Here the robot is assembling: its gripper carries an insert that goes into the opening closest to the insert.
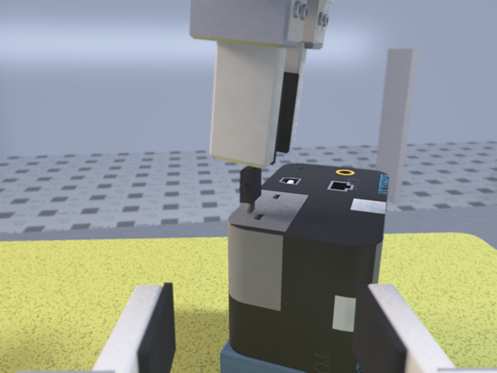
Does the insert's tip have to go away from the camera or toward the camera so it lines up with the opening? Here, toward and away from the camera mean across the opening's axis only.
Toward

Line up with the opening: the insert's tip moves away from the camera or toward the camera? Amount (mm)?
Toward, 3.2 mm

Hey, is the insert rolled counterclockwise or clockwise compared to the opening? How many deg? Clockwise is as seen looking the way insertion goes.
Hard to tell from this view: probably between 13° clockwise and 21° counterclockwise. A closer look or another angle would help.
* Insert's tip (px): [250, 211]
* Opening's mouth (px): [258, 216]
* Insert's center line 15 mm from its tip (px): [250, 175]
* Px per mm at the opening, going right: 2.5
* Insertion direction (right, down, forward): [0.00, 0.95, 0.32]
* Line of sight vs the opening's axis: 67°
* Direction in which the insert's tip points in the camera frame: [0.00, 0.95, 0.32]
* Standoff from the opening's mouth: 0.9 mm
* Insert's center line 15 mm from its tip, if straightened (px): [250, 175]
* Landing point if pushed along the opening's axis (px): [250, 213]
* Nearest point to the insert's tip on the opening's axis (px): [258, 214]
